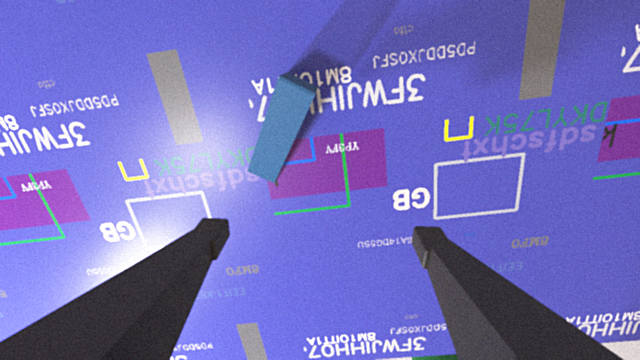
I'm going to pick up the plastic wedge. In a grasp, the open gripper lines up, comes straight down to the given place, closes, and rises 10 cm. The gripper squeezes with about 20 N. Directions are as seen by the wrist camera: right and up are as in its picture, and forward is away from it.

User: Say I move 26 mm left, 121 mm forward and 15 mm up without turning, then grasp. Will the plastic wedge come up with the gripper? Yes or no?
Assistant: No
